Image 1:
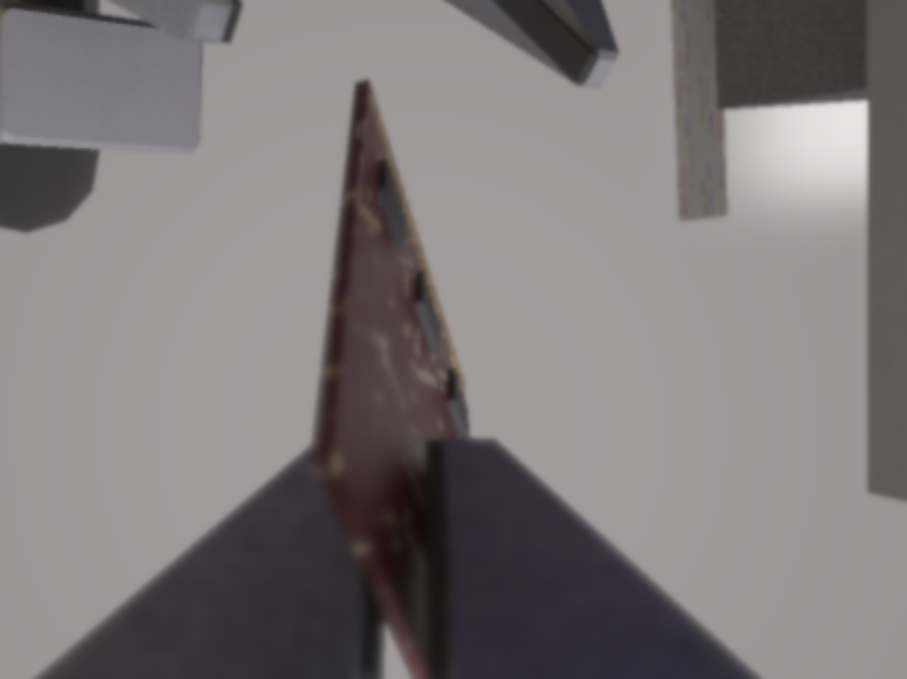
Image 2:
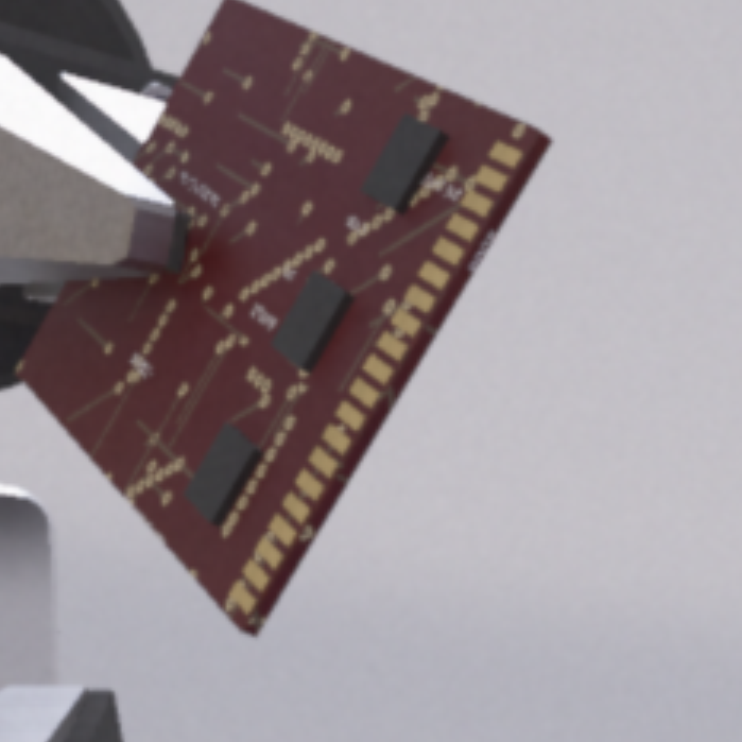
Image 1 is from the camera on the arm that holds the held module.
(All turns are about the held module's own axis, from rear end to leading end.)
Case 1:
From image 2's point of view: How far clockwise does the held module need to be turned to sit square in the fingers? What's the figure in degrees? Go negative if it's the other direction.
-16
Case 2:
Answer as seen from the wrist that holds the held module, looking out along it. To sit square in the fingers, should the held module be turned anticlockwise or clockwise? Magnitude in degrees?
Clockwise, 16 deg
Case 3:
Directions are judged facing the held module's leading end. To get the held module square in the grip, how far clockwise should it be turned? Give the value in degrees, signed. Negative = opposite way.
-16
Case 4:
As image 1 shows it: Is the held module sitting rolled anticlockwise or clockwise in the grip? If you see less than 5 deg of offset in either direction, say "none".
Anticlockwise
